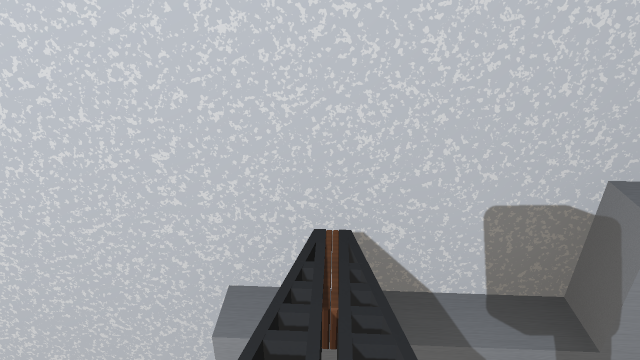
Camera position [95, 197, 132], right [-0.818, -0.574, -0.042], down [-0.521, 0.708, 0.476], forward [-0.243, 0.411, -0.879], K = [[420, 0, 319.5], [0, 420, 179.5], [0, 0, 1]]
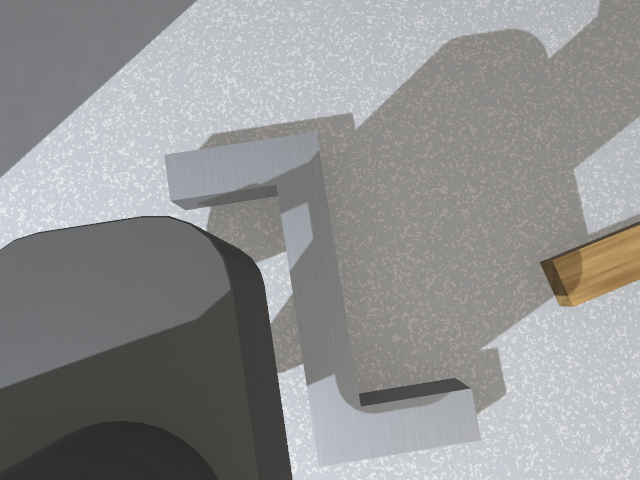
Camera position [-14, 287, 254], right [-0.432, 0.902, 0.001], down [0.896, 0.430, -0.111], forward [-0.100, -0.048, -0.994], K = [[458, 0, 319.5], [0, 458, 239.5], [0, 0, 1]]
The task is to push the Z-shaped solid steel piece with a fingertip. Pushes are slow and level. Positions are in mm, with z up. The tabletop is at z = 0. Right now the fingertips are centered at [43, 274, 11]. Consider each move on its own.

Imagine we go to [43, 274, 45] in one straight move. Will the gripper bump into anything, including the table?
No.

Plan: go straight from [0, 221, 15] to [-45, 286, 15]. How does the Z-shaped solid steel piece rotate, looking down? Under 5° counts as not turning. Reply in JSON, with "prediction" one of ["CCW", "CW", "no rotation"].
{"prediction": "CW"}

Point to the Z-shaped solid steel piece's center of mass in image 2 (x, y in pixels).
[317, 292]

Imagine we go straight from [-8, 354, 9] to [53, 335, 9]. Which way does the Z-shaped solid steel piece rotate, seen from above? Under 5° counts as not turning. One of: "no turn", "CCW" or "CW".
CW

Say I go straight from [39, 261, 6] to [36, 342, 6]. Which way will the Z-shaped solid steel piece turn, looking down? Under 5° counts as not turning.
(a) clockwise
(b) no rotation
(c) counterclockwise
c

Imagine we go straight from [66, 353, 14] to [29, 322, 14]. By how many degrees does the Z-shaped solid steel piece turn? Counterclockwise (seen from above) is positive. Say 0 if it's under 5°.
0

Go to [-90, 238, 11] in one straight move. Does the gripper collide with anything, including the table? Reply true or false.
true

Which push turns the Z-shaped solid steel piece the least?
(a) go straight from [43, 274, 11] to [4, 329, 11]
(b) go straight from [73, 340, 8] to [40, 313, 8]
(b)

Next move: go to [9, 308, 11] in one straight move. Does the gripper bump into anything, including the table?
Yes

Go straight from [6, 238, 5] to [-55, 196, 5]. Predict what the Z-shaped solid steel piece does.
It slides, and turns clockwise by about 10° (seen from above).

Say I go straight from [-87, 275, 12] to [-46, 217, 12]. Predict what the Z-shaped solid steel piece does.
It slides, and turns counterclockwise by about 30° (seen from above).

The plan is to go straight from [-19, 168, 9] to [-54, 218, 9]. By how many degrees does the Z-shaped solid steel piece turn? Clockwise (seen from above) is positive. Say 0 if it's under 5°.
15
